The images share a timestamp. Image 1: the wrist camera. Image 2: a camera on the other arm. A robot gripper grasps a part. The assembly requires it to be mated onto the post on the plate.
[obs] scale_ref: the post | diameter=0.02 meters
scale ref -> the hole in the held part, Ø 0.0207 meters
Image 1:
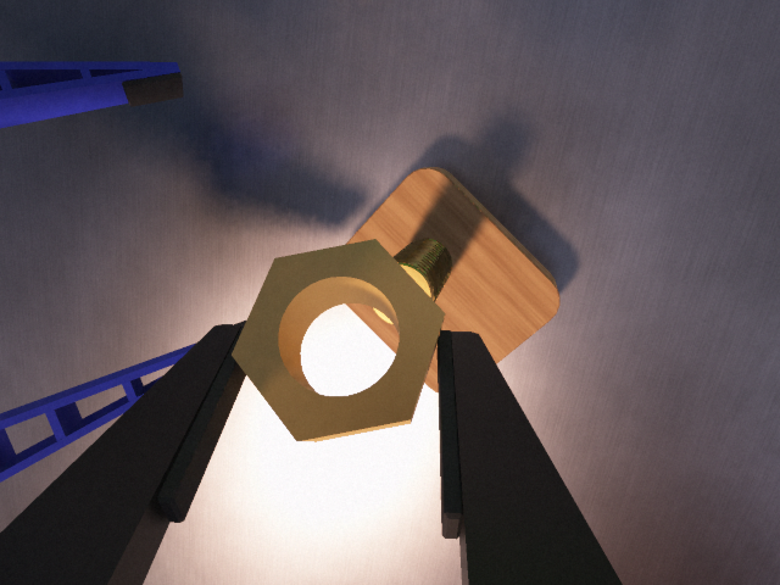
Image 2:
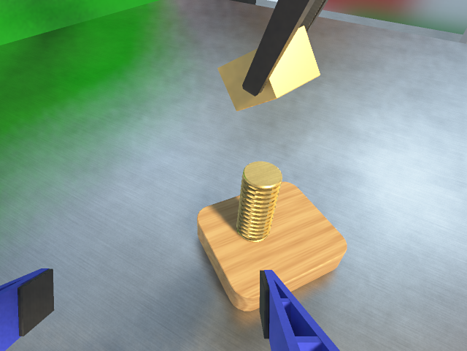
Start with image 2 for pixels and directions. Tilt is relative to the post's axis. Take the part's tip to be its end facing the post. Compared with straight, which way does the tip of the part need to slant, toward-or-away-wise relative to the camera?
Away from the camera

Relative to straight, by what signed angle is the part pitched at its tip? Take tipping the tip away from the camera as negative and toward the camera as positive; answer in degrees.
+16°

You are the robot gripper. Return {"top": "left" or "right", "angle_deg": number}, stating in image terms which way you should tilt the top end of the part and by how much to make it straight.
{"top": "right", "angle_deg": 31}
